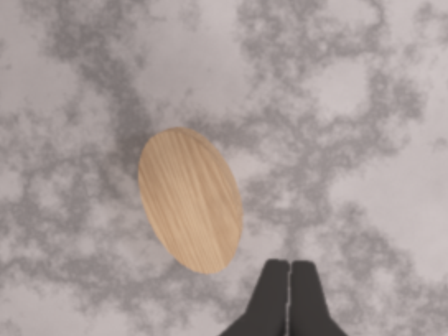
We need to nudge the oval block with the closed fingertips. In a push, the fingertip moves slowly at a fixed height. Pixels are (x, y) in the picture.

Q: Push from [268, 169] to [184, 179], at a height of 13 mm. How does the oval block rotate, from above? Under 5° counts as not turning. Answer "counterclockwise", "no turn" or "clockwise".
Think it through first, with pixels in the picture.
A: In the picture, it goes mostly left.
The center of mass is at [193, 198].
The push's line passes above the center of mass.
Pushing left, above the center of mass, turns it counterclockwise.
Answer: counterclockwise
